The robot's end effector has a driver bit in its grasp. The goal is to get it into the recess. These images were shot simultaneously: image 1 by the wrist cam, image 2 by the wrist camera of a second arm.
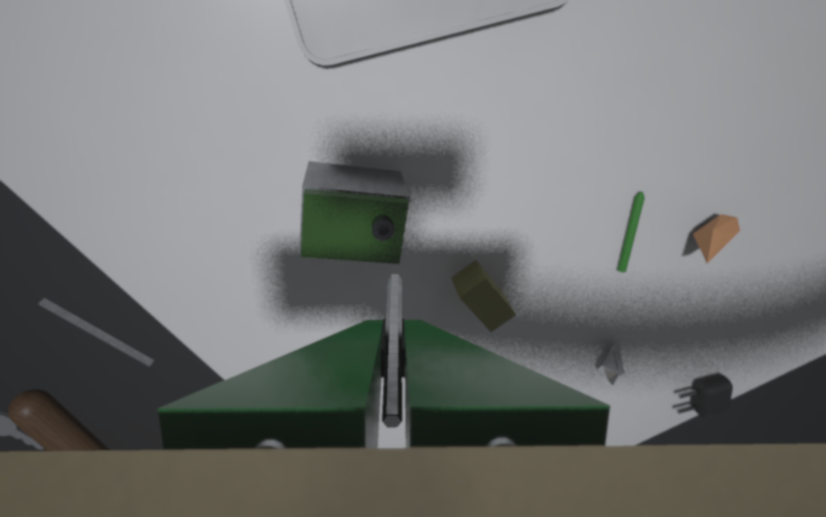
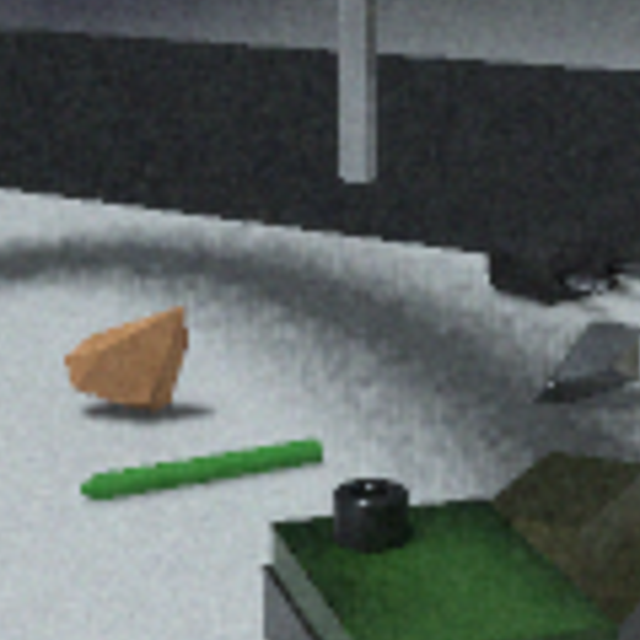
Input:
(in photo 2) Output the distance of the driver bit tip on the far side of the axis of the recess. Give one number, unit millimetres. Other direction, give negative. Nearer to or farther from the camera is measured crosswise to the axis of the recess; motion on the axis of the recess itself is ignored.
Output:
+1.3
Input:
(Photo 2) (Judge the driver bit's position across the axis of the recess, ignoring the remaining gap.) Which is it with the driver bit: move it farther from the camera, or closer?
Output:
Move it closer to the camera, 1.3 mm.
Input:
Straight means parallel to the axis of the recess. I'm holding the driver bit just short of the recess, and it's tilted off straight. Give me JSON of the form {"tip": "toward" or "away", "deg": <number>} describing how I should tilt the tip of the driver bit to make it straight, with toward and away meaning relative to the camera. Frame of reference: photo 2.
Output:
{"tip": "toward", "deg": 6}
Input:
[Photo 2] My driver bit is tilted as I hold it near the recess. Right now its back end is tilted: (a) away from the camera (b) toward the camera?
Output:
b
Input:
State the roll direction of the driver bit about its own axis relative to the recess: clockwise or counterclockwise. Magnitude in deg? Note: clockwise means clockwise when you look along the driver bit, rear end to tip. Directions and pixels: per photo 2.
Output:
Counterclockwise, 8°
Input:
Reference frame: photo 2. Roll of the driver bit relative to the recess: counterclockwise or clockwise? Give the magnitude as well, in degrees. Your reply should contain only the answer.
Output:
Counterclockwise, 8°
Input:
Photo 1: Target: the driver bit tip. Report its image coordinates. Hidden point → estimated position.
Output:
(394, 279)
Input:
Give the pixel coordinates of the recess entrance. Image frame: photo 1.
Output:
(383, 230)
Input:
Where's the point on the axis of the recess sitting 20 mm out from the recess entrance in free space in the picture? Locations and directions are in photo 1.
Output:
(386, 248)
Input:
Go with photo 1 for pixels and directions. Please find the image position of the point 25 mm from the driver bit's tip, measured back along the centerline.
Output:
(394, 313)
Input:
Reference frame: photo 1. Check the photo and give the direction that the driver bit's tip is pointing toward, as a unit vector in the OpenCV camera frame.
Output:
[-0.03, -0.46, 0.89]
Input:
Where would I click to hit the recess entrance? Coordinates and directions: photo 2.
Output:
(370, 490)
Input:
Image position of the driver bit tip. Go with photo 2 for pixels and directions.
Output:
(358, 179)
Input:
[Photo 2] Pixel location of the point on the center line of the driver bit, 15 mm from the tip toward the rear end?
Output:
(358, 81)
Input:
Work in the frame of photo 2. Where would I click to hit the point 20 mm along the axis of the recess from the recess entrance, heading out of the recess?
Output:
(365, 361)
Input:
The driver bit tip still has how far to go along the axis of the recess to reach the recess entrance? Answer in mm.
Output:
47.4 mm
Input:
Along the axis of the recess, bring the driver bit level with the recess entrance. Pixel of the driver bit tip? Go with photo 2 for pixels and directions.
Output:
(369, 487)
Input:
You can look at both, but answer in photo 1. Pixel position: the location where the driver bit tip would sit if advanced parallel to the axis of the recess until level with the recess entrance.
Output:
(385, 231)
